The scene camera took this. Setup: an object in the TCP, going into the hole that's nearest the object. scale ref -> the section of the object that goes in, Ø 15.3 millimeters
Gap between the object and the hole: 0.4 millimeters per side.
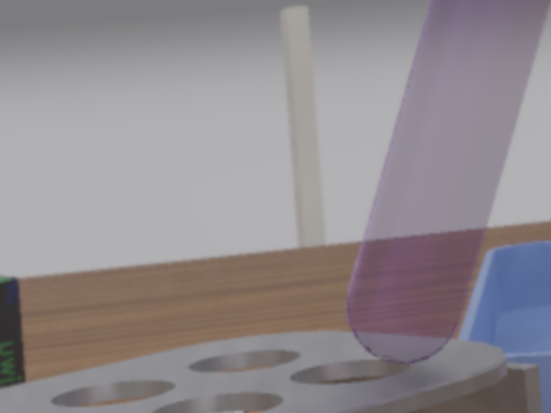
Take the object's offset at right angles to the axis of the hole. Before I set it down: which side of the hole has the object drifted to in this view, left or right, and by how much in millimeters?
Right, 5.2 millimeters

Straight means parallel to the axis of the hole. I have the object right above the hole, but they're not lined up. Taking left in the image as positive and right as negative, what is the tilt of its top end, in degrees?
-20°

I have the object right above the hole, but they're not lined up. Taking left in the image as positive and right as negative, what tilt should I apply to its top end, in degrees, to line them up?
20°

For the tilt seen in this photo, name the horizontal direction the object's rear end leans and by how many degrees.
Right, 20°

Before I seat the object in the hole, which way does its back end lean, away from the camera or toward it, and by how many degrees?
Toward the camera, by 6 degrees.

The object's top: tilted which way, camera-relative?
Toward the camera.
